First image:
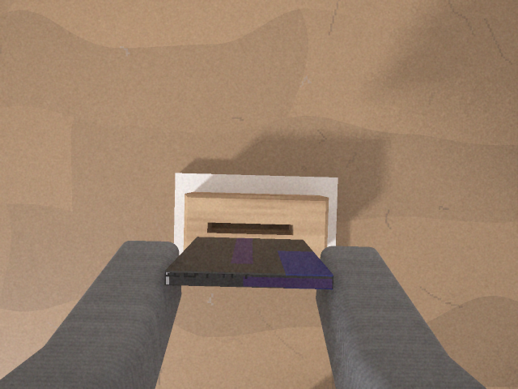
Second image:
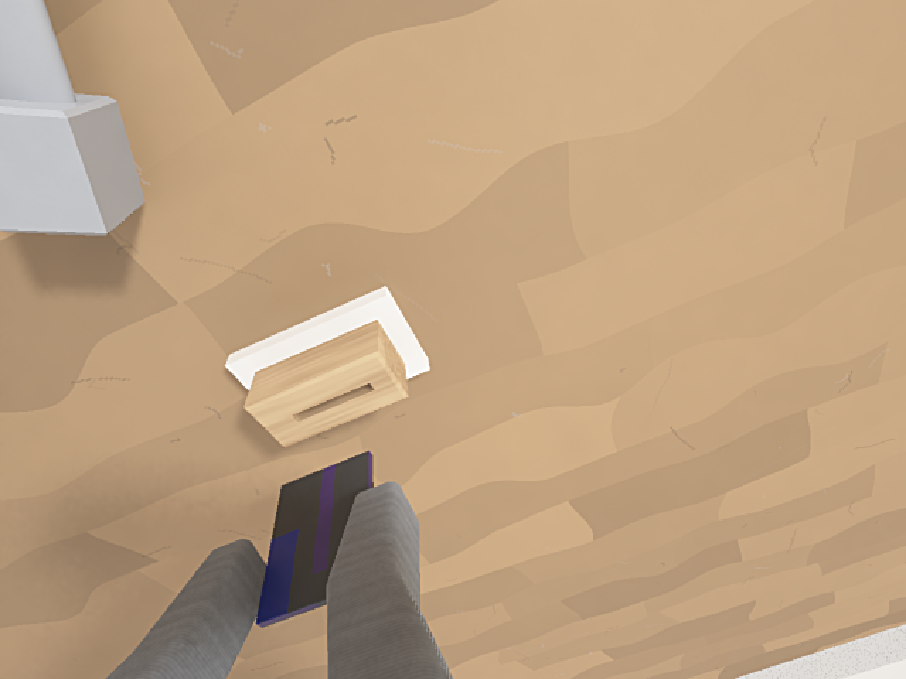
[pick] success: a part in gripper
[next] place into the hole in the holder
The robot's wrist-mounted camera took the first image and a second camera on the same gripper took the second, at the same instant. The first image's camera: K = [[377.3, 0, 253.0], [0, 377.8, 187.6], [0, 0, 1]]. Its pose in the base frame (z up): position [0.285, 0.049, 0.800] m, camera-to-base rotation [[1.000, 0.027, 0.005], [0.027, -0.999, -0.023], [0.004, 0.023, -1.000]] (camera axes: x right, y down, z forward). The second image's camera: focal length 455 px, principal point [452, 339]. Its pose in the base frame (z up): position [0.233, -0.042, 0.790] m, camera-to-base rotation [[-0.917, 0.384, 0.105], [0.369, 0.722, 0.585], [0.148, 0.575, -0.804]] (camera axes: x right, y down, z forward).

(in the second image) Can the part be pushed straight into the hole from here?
Yes. It's lined up and straight, so slide it straight in.
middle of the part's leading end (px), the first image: [250, 242]
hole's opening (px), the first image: [250, 228]
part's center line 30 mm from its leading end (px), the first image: [249, 276]
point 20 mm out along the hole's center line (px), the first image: [250, 239]
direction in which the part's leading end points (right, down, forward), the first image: [-0.01, -0.02, 1.00]
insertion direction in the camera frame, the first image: [0.00, -0.02, 1.00]
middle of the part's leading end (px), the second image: [327, 469]
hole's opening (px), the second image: [333, 402]
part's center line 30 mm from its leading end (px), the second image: [315, 595]
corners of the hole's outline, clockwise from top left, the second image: [291, 415], [369, 383], [374, 390], [297, 421]
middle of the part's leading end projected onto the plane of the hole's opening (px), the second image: [333, 402]
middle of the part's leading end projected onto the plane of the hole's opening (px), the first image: [250, 228]
